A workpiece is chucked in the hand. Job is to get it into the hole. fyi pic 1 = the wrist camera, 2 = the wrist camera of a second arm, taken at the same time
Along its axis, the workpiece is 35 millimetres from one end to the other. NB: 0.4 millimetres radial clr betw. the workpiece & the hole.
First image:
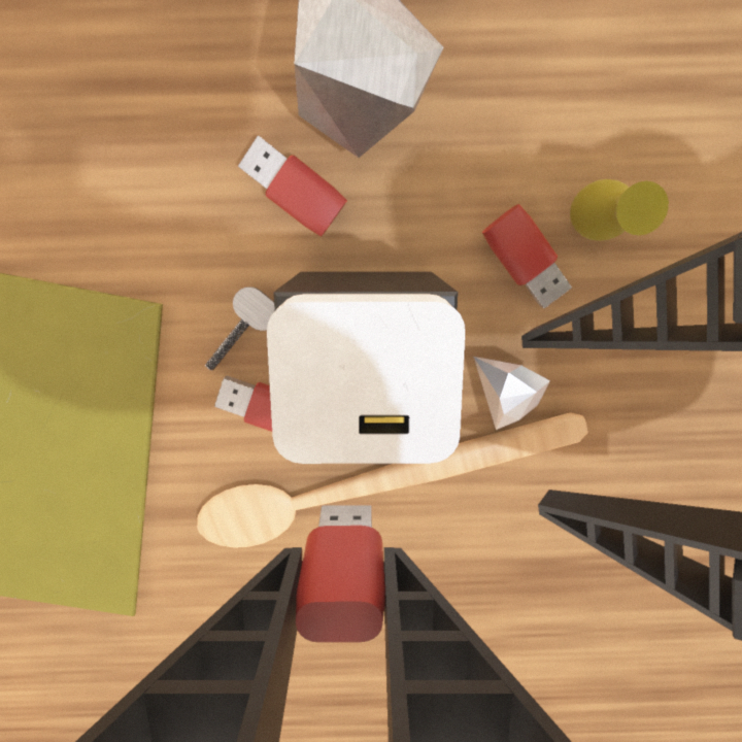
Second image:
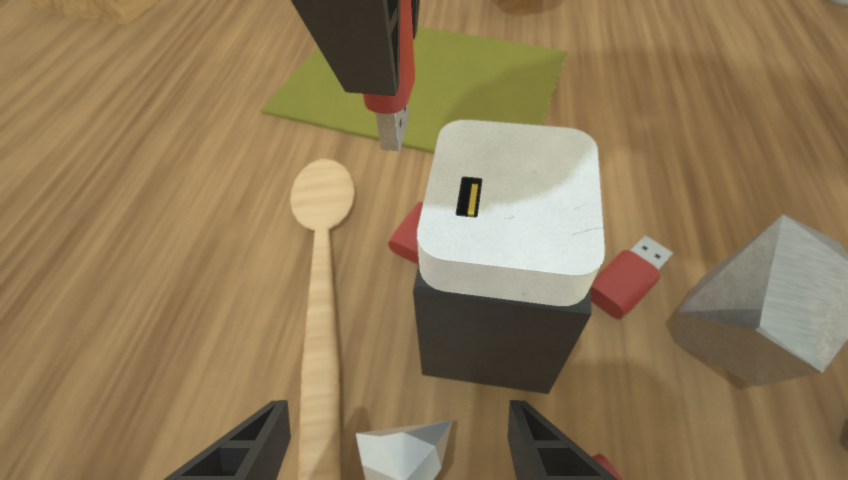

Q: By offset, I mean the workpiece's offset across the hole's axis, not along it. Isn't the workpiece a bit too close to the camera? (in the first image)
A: No

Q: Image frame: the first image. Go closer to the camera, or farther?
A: Closer.

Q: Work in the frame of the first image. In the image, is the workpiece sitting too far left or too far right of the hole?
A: Left

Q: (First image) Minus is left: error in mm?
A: -9.1 mm
